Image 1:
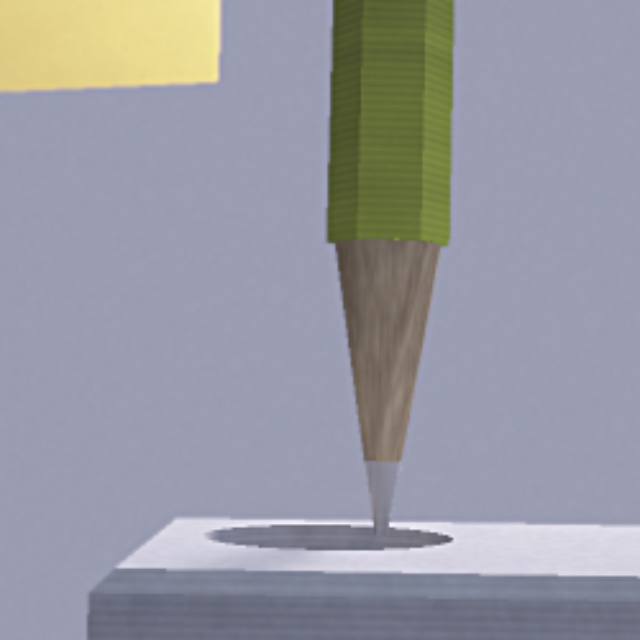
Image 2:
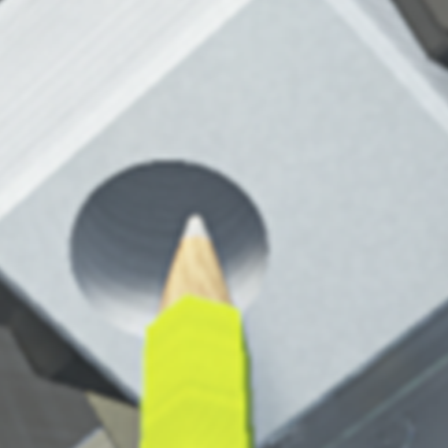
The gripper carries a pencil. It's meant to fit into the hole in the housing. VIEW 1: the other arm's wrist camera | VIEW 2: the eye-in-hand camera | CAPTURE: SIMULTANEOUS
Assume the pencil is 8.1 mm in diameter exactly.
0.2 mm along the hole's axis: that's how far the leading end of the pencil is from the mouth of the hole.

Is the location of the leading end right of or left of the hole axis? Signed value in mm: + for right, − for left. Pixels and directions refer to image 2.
+2.1

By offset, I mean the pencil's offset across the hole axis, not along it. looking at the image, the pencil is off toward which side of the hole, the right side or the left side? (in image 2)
the right side

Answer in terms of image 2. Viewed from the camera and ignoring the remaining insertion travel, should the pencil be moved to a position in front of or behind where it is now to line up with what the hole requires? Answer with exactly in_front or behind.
behind

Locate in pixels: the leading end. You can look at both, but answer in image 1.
x=381, y=534

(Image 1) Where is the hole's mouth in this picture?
x=328, y=536

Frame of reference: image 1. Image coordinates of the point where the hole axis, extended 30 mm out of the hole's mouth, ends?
x=339, y=72

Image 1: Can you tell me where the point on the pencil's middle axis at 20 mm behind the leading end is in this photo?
x=388, y=224

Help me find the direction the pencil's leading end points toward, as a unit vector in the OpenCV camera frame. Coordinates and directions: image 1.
[-0.02, 0.99, -0.11]

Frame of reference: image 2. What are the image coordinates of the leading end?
x=195, y=221

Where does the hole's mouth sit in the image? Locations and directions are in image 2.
x=169, y=251

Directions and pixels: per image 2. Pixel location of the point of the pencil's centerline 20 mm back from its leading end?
x=197, y=351

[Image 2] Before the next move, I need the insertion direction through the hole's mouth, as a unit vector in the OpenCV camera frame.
[-0.01, -0.63, 0.78]

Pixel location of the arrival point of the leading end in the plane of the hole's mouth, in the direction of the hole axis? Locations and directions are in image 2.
x=195, y=220

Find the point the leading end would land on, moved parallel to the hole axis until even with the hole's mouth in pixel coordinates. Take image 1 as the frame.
x=380, y=536
